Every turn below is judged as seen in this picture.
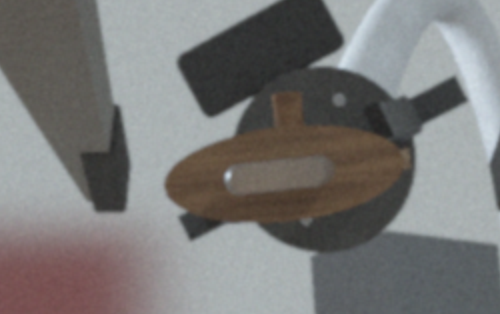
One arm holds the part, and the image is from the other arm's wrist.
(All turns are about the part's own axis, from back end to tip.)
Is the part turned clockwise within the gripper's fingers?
yes
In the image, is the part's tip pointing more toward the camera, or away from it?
toward
